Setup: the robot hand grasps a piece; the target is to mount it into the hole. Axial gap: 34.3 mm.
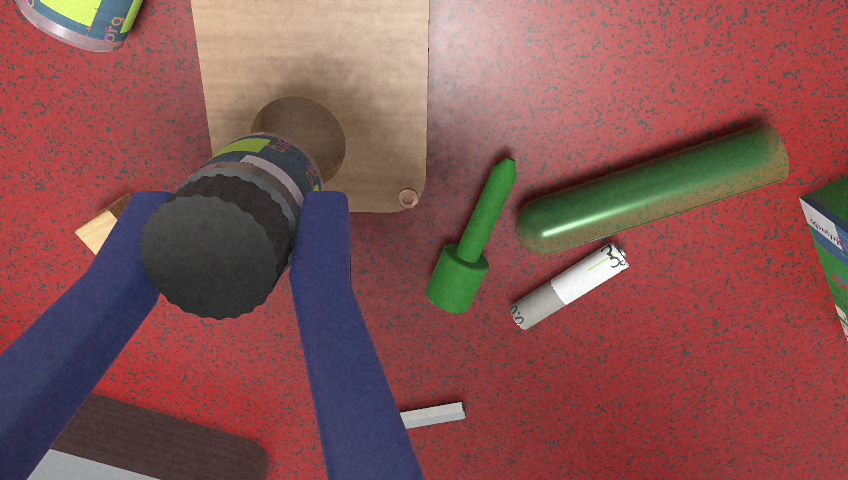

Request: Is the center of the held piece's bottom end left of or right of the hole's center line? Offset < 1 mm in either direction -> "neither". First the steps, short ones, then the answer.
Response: Leading end at [270, 183], hole at [297, 144]
Gap along the axis ≈ 34.3 mm
Pushed straight in, it lands at [297, 143]
Its miss has a component of 0.0 px left
Scale that way ≈ 3.24 px/mm
Offset = 0.0 / 3.24 = 0.0 mm
Answer: neither

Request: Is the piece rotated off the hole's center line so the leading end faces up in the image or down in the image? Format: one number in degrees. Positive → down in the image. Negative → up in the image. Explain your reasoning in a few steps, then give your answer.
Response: Leading end at [270, 183]
30 mm back along its center line: [233, 229]
If it were straight, that would be at [237, 234]
The difference has a component of 4.7 px up in the image
At about 4.24 px/mm, that's 4.7 / 4.24 = 1.1 mm
Its tail end leans asin(1.1 / 30) = 2° that way, so its leading end points down in the image
Answer: 2

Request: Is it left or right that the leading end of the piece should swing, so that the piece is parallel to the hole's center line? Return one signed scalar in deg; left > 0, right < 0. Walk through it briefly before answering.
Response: Leading end at [270, 183]
30 mm back along its center line: [233, 229]
If it were straight, that would be at [237, 234]
The difference has a component of 3.5 px left
At about 4.62 px/mm, that's 3.5 / 4.62 = 0.8 mm
Its tail end leans asin(0.8 / 30) = 2° that way, so its leading end points right
Answer: 2
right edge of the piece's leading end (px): [317, 184]
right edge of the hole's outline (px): [345, 144]
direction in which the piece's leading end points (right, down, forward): [0.05, -0.41, 0.91]
